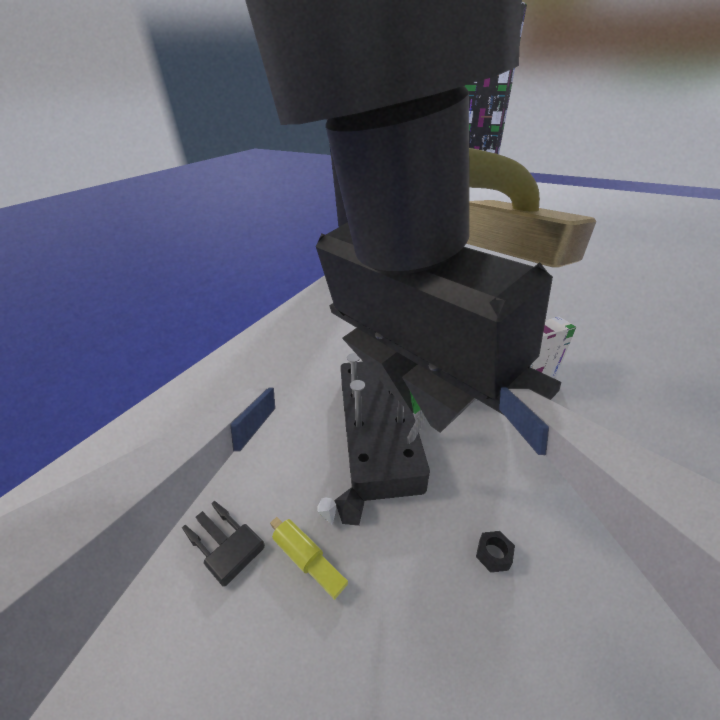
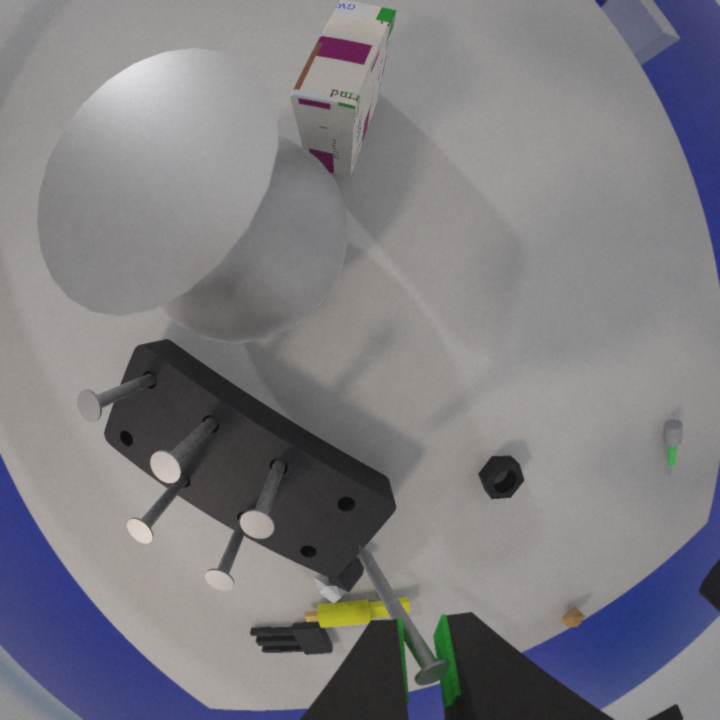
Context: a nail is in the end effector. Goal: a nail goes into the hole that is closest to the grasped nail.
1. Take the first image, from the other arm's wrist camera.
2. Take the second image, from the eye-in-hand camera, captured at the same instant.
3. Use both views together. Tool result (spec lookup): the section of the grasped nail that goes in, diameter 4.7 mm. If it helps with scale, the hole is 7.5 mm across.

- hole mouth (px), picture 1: (408, 453)
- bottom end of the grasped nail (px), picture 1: (408, 443)
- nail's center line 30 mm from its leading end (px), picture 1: (421, 419)
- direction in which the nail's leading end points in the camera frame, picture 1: [-0.16, 0.64, 0.75]
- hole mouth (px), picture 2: (346, 504)
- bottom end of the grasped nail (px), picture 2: (360, 546)
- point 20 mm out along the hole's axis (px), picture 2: (347, 533)
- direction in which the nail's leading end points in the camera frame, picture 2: [-0.30, -0.12, 0.95]
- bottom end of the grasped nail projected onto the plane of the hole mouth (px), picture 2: (357, 516)
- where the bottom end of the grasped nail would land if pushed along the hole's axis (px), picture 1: (406, 462)
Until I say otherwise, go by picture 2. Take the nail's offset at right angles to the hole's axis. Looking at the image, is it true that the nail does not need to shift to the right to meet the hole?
Yes
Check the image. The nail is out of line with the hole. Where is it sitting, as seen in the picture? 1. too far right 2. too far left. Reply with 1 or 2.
1
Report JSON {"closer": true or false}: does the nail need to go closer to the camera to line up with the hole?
{"closer": true}
